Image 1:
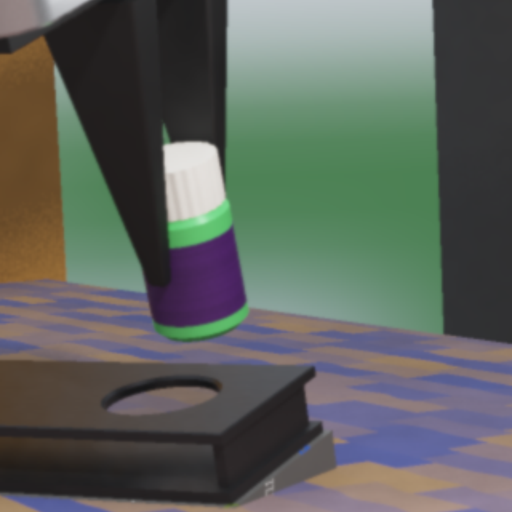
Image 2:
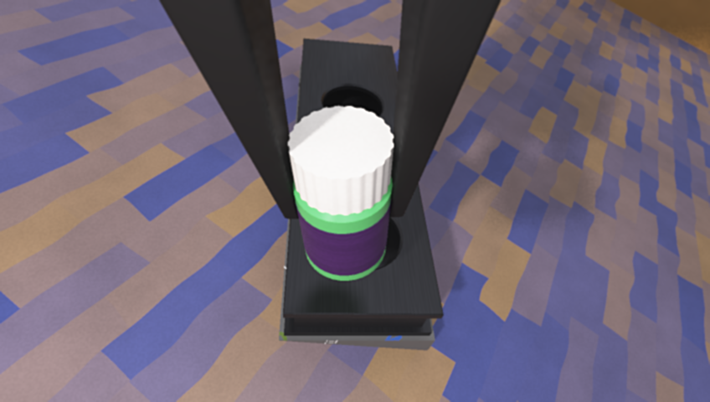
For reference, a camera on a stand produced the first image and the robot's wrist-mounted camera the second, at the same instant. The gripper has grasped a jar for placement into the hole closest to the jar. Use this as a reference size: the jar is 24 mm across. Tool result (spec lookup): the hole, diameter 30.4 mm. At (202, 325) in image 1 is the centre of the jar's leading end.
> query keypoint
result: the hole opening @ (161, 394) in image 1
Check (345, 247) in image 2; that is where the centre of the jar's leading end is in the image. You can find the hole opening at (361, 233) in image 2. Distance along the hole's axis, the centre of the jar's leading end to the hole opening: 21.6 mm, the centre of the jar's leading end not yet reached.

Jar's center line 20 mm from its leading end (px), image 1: (188, 251)
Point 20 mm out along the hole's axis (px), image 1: (150, 320)
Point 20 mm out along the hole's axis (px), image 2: (368, 200)
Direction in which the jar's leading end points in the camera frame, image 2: [0.01, 0.62, 0.79]
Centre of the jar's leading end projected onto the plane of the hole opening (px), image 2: (339, 281)
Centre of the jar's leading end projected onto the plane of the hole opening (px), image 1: (214, 407)

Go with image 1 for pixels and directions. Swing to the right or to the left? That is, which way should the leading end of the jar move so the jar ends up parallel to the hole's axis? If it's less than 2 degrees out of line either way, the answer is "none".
Left

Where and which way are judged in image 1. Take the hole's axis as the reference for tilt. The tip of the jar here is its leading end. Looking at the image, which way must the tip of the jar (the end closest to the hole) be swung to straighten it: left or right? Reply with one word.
left

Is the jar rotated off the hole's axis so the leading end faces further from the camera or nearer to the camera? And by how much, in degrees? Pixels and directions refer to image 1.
Further, 6 degrees

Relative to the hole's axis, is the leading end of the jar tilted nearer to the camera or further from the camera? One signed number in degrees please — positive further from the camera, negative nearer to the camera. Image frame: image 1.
6

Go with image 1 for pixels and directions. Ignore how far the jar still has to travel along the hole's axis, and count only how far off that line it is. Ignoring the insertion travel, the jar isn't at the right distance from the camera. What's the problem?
It's too close to the camera.

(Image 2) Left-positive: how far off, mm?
4.3 mm
